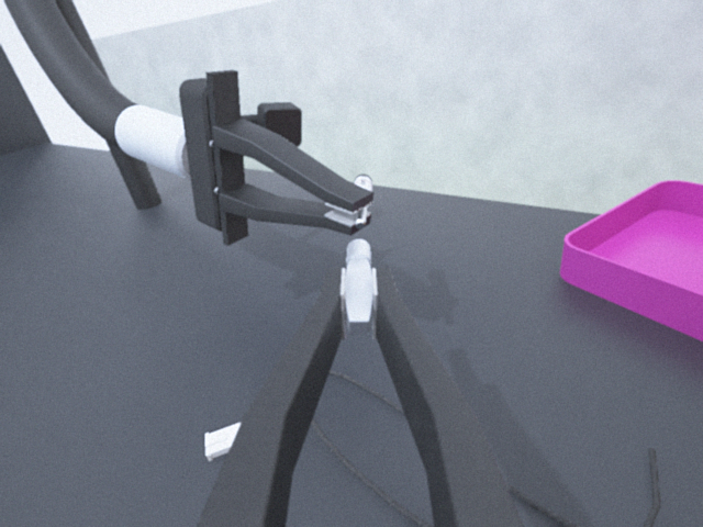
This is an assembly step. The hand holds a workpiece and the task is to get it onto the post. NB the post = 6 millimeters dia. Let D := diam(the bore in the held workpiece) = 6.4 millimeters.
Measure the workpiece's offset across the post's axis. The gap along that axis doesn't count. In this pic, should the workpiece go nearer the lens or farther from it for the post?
Nearer

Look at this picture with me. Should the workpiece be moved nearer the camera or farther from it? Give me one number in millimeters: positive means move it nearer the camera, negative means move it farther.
+1.3 mm

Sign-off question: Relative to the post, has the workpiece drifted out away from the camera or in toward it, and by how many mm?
Out away from the camera, 1.3 mm

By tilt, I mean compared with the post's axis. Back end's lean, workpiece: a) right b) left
a
